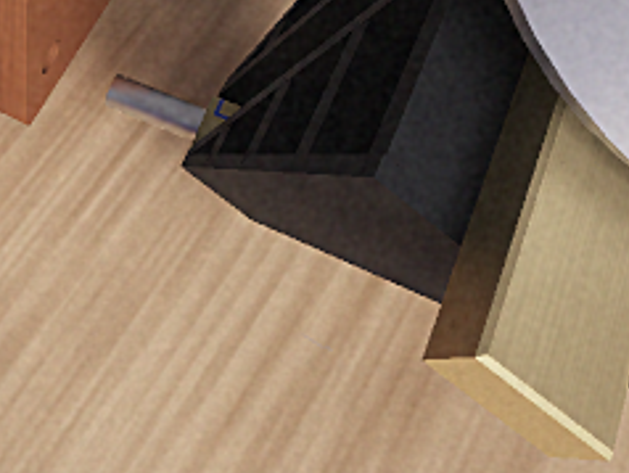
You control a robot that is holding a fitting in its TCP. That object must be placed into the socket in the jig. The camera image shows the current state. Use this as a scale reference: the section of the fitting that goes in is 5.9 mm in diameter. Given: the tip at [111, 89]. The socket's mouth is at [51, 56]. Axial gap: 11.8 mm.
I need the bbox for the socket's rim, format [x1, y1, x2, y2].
[42, 39, 60, 73]
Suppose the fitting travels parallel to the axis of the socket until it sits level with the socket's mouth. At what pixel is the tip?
[51, 62]
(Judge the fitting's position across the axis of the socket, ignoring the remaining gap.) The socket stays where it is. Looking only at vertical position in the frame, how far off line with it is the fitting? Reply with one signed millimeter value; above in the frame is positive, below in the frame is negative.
-0.9 mm
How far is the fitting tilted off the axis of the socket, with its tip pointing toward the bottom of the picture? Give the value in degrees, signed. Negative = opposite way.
3
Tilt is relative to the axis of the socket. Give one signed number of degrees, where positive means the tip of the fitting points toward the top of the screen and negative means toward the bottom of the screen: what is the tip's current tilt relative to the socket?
-3
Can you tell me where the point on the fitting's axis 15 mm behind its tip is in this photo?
[193, 122]
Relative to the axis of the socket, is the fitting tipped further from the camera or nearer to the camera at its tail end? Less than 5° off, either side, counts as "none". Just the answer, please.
none
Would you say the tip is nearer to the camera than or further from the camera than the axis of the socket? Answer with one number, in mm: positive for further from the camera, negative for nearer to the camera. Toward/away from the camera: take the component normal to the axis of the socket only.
1.5
